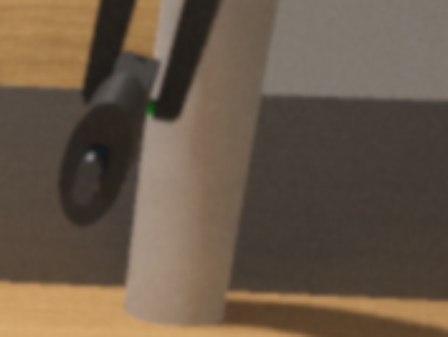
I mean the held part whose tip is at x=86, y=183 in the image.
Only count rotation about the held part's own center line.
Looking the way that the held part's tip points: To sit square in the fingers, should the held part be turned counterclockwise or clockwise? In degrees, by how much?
Clockwise, 6°
